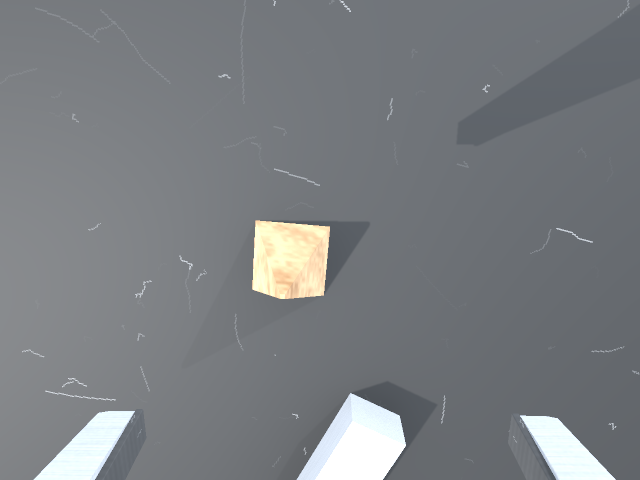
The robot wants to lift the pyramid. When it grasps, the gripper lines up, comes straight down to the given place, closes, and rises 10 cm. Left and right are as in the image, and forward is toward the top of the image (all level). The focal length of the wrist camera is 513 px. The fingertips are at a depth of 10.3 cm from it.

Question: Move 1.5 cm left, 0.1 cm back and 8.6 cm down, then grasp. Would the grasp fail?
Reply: No

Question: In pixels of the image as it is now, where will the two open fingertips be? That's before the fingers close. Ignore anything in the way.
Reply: (184, 273) and (385, 274)

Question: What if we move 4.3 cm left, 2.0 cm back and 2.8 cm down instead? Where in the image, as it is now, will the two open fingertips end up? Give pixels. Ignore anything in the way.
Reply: (28, 419) and (302, 422)

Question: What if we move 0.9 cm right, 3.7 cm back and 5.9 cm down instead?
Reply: (244, 406) and (465, 409)

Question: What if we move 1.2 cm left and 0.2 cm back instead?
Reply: (86, 432) and (446, 437)
